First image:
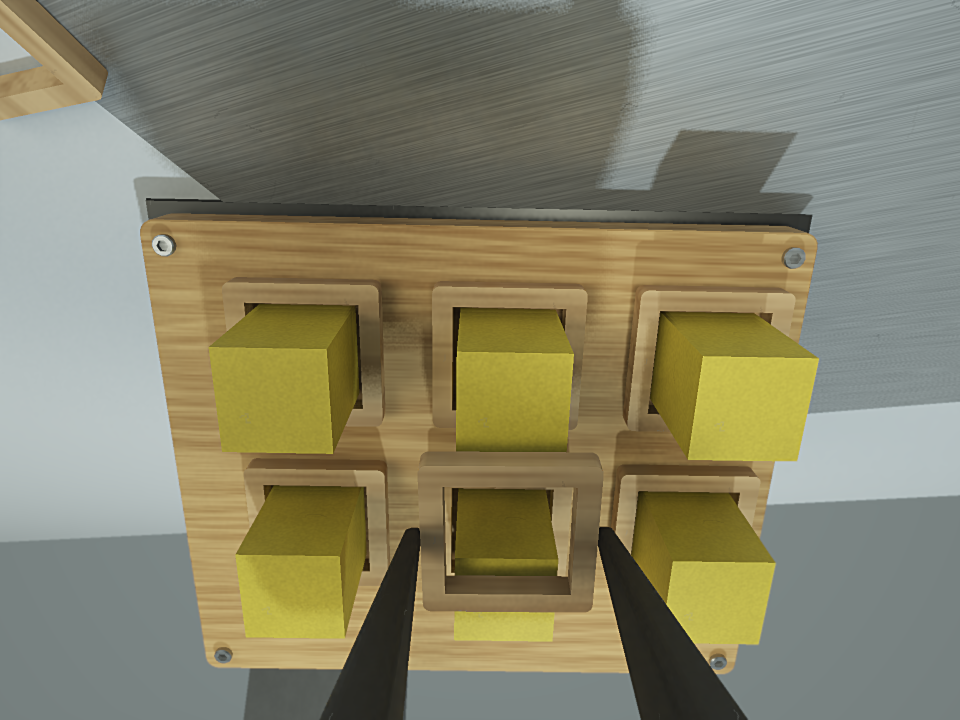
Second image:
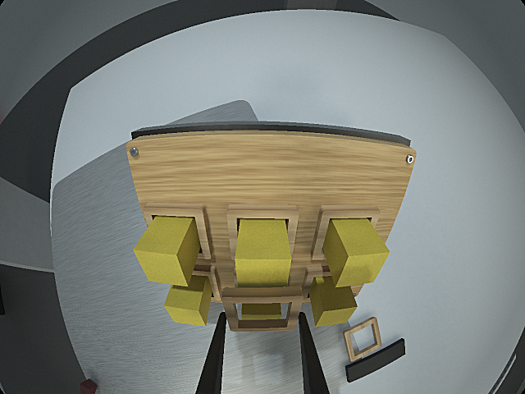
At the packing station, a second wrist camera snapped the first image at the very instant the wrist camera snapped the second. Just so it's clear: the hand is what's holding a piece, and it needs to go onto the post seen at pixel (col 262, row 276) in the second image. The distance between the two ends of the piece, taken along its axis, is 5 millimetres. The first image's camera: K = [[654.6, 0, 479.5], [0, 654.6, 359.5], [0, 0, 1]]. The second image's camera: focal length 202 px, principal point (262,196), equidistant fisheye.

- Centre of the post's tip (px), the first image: (504,600)
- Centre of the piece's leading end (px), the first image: (508,525)
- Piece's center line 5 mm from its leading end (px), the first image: (508,541)
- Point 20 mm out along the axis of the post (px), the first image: (509,673)
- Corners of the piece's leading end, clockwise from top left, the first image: (419,450), (599,451), (588,593), (425,592)
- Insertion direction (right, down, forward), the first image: [0.00, -0.34, 0.94]
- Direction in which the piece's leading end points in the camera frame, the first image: [0.01, -0.38, 0.92]
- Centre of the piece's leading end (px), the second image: (262,307)
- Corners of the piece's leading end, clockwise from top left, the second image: (222,286), (301,285), (293,321), (231,322)
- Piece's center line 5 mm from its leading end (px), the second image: (262,316)
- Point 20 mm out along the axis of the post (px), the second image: (263,318)
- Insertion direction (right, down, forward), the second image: [-0.01, -0.49, 0.87]
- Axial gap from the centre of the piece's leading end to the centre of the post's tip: 3.2 mm
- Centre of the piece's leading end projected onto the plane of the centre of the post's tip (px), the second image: (262,302)
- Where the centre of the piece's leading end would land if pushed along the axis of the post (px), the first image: (507,516)

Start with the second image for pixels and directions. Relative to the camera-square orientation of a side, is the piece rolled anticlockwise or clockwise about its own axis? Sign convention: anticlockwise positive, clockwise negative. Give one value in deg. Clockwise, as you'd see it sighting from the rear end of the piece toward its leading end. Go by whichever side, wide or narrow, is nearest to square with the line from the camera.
-1

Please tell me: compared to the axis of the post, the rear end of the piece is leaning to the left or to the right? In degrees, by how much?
Right, 1°

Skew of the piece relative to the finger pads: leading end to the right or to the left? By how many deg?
Left, 1°

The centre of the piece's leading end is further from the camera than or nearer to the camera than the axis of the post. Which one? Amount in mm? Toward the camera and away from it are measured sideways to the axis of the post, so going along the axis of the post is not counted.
Further, 21.5 mm

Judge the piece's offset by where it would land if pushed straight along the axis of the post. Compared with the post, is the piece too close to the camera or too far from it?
Too far

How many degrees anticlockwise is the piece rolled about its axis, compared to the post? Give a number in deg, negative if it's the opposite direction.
+1

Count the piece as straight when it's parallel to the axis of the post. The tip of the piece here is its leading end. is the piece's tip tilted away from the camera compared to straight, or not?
yes

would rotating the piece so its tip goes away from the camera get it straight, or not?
no

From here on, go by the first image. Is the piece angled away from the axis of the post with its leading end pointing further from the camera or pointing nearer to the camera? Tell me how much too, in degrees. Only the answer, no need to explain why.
Nearer, 2°

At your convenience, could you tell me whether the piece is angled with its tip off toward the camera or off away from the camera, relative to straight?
Toward
